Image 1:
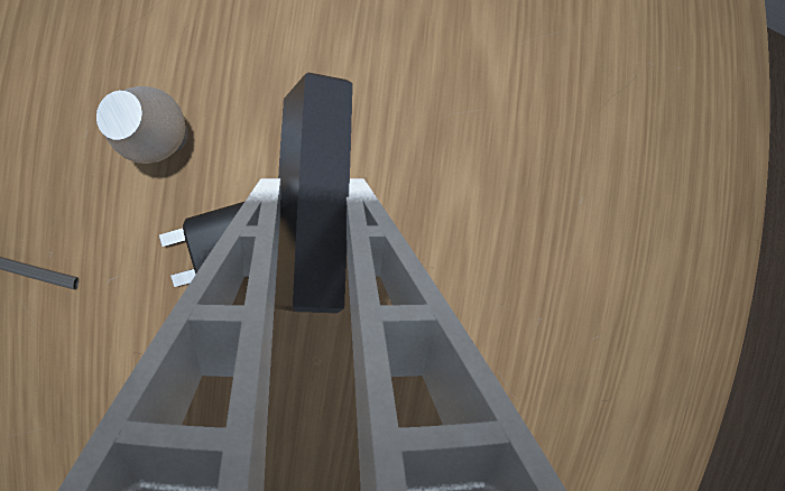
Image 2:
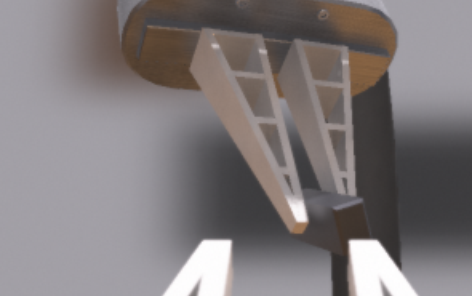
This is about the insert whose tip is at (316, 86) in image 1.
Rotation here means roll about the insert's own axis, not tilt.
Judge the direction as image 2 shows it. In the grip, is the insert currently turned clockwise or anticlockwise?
anticlockwise
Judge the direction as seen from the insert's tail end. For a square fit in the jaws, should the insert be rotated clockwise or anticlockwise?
anticlockwise
